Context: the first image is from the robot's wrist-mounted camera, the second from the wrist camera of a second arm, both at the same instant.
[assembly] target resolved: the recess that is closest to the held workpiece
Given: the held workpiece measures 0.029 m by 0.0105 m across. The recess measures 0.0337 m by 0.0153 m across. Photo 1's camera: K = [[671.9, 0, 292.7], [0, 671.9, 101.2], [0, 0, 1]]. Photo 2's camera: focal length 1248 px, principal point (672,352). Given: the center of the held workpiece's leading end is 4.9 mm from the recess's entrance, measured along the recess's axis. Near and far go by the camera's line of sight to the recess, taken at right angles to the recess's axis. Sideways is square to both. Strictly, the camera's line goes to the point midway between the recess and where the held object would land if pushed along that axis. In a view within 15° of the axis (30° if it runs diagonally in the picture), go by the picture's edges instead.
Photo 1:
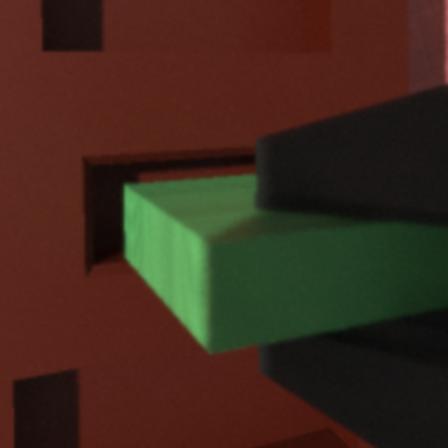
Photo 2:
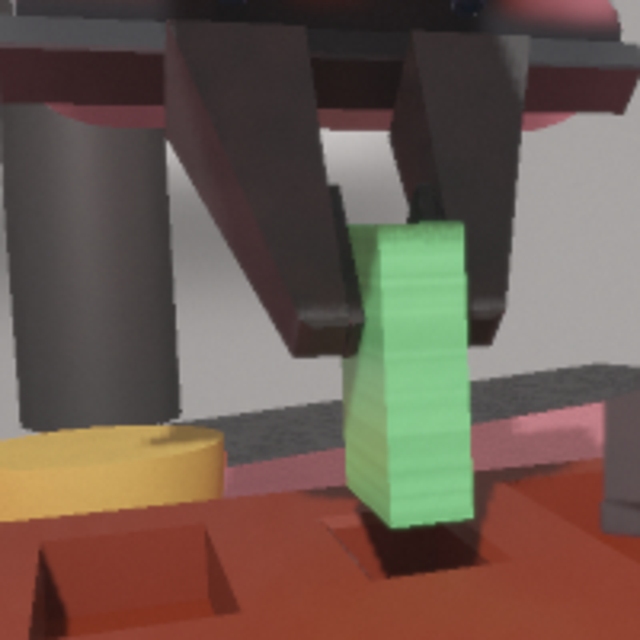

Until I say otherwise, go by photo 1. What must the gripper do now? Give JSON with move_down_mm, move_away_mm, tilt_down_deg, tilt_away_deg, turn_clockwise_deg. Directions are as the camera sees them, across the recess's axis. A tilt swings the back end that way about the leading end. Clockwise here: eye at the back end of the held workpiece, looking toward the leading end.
{"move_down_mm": 0.6, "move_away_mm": -0.9, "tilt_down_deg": 0, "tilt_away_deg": 0, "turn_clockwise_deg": 0}
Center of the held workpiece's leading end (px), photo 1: (219,211)
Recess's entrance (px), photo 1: (203,206)
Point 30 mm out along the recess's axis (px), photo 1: (282,249)
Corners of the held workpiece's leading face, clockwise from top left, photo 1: (123,184), (303,170), (303,234), (125,257)
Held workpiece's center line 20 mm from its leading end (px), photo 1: (272,239)
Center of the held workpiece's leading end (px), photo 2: (406,501)
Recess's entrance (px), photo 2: (409,537)
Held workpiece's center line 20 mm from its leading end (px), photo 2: (400,356)
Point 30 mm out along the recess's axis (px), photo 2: (400,319)
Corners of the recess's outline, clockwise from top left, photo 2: (330,518), (433,506), (500,559), (380,576)
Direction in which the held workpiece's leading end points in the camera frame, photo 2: [0.02, 0.99, 0.10]
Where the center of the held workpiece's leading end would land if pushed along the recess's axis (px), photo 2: (407,536)
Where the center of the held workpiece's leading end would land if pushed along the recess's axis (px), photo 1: (209,205)
